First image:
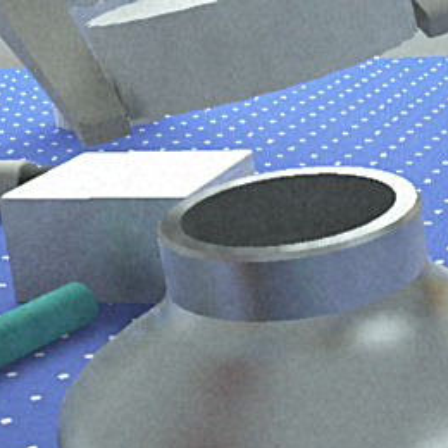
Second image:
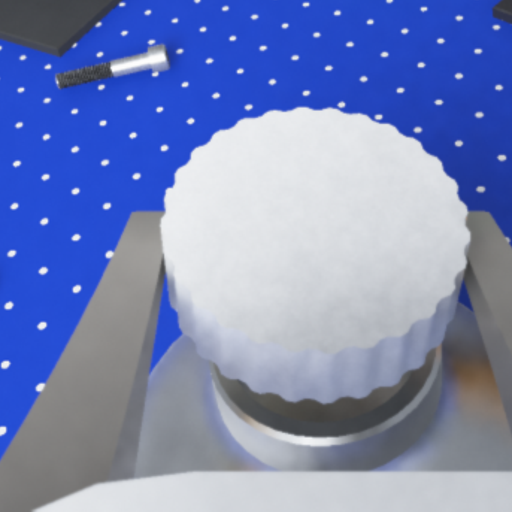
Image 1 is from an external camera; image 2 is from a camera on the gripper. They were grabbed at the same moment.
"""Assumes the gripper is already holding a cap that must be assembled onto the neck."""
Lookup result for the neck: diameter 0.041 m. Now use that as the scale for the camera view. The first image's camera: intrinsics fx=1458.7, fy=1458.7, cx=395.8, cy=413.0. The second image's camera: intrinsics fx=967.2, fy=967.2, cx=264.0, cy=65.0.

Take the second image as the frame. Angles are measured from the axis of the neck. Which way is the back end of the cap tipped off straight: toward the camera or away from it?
The back end is tipped toward the camera.
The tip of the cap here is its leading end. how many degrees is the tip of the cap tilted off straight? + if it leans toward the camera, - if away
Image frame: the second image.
-7°
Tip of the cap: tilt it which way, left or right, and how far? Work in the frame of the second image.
6° to the right
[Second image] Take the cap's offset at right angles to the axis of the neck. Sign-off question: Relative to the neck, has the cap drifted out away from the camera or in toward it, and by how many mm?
In toward the camera, 2.7 mm
